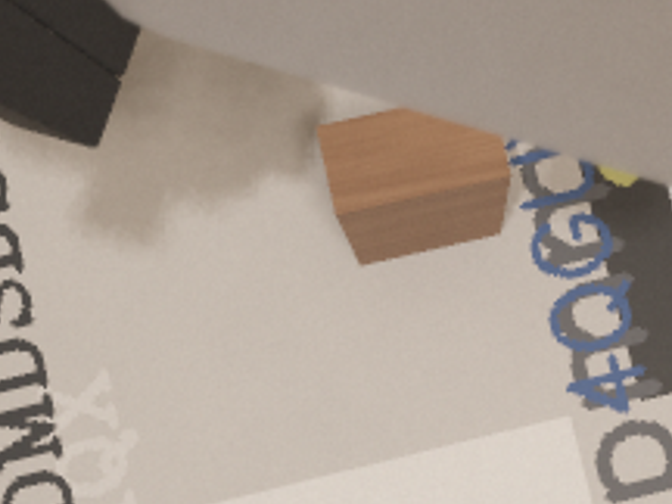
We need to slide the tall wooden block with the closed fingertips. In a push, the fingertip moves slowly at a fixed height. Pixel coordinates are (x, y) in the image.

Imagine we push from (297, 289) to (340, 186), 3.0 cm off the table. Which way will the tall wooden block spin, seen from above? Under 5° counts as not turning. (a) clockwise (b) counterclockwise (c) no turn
a
